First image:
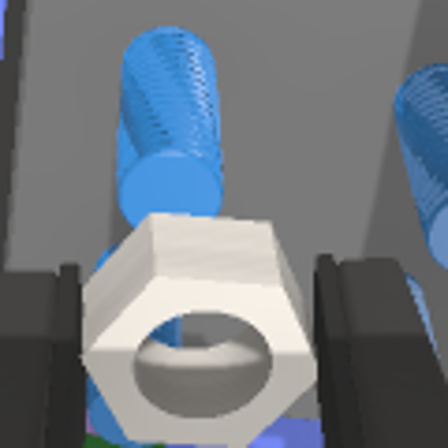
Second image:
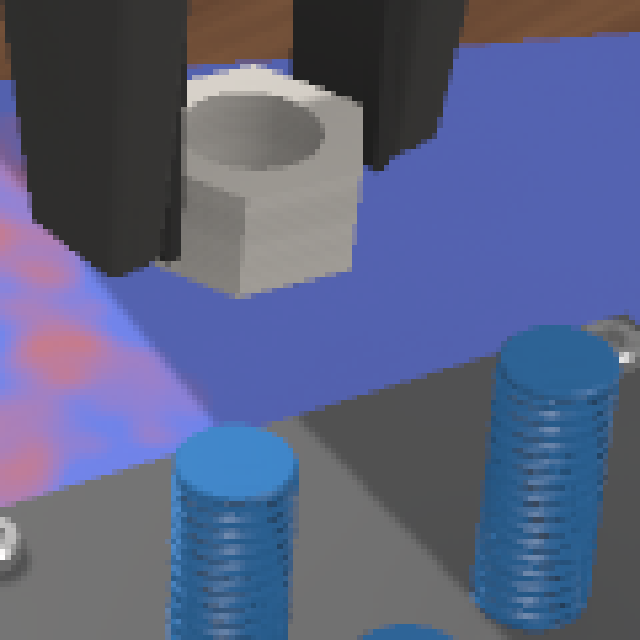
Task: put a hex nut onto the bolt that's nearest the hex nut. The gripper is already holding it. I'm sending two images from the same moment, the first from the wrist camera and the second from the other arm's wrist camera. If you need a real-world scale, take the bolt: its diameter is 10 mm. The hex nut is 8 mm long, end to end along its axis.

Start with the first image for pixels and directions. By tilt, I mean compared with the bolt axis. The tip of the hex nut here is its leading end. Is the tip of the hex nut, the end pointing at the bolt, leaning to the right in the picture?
No
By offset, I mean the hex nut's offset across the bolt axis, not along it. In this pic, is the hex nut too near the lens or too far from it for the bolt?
Too near
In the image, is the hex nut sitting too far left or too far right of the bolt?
Right
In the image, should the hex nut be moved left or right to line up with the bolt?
Left
